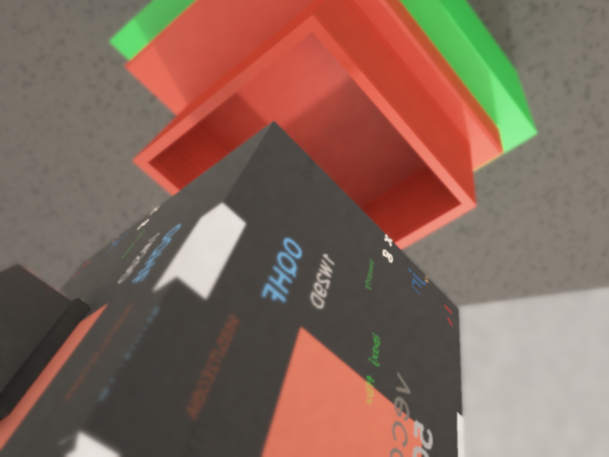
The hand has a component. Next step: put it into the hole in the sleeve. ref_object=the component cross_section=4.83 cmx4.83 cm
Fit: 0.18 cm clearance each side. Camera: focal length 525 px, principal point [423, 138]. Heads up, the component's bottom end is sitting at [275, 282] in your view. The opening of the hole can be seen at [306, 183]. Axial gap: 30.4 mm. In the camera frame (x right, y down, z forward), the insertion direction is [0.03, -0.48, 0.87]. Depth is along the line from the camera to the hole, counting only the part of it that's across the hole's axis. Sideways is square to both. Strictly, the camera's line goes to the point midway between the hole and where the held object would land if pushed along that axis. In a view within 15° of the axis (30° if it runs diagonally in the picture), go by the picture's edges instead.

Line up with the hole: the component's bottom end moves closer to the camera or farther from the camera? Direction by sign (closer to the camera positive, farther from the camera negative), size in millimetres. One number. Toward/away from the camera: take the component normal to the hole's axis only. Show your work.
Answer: Leading end at [275, 282], hole at [306, 183]
Gap along the axis ≈ 30.4 mm
Pushed straight in, it lands at [311, 188]
Its miss has a component of 3.4 px farther from the camera
Scale that way ≈ 3.49 px/mm
Offset = 3.4 / 3.49 = 1.0 mm
Answer: 1.0

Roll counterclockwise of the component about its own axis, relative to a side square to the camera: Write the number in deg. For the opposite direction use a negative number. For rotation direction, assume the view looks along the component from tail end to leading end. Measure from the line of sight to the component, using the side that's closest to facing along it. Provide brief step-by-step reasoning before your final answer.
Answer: Across its leading end, its midline runs from [176, 197] to [358, 354]
Square to the camera, that would run from [146, 241] to [394, 321]
So it's rolled about 30° clockwise
Answer: -30

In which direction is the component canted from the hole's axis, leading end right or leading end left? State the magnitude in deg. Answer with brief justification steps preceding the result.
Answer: Leading end at [275, 282]
30 mm back along its center line: [212, 445]
If it were straight, that would be at [212, 445]
The difference has a component of 0.8 px left
At about 7.64 px/mm, that's 0.8 / 7.64 = 0.1 mm
Its tail end leans asin(0.1 / 30) = 0° that way
Answer: 0°
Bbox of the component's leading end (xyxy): [92, 123, 453, 396]
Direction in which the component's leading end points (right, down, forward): [0.03, -0.48, 0.87]
